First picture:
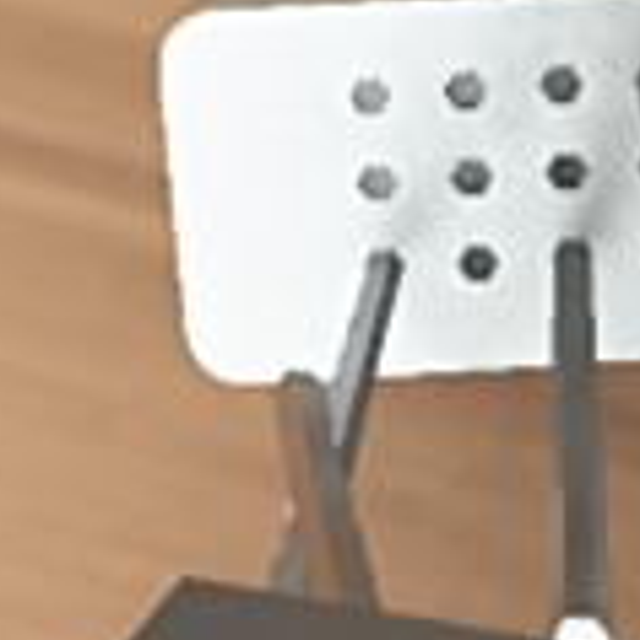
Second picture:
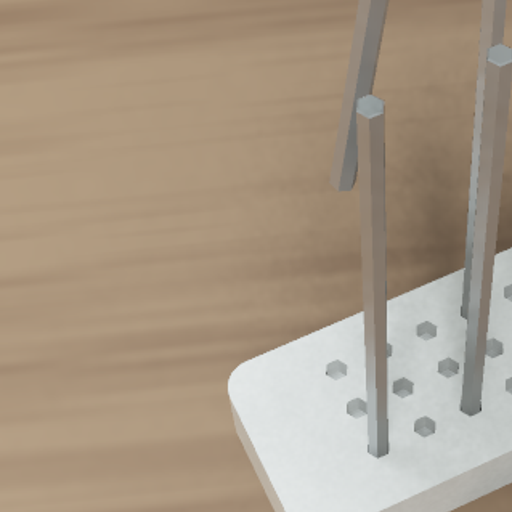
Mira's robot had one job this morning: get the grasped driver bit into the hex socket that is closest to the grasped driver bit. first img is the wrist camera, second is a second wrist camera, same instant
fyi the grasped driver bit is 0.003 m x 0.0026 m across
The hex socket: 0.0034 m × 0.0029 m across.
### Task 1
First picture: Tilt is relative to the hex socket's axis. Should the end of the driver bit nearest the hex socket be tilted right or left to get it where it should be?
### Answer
right

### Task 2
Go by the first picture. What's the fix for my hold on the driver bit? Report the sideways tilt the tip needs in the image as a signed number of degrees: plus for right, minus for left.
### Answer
9°

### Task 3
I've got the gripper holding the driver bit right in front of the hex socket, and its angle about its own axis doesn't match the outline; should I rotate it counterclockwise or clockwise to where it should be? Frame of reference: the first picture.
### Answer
Rotate it 15° counterclockwise.

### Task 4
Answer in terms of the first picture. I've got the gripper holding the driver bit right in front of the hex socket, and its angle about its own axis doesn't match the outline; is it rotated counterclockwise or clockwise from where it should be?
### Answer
It's rotated 15° clockwise from where it should be.
